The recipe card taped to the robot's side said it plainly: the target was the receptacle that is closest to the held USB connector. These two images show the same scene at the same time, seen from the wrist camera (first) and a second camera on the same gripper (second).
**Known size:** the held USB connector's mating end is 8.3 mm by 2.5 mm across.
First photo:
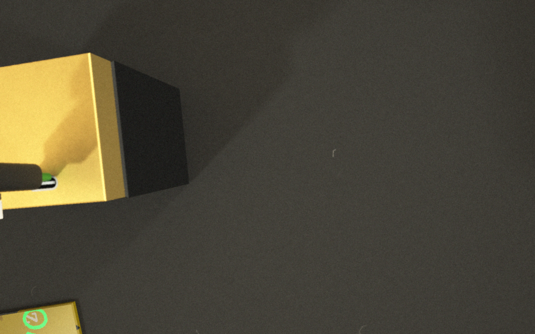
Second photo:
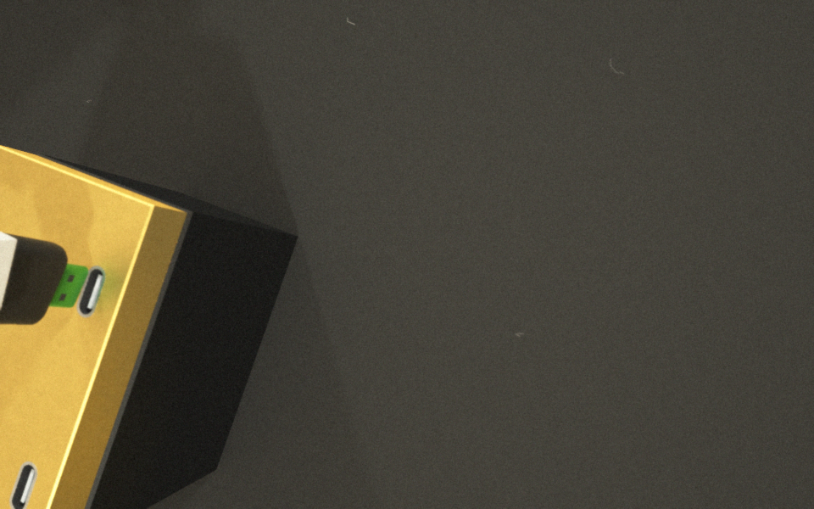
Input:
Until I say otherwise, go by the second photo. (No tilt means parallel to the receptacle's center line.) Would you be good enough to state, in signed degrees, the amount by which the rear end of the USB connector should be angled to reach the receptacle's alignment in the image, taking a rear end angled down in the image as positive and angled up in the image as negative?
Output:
+5°
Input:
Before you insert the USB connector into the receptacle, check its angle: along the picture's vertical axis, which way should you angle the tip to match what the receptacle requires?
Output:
Up
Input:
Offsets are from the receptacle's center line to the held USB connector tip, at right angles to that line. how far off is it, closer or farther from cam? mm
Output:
farther, 1.6 mm
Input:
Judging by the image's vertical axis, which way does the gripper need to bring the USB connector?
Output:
Down
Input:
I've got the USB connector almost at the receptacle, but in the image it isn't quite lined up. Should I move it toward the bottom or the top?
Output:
bottom
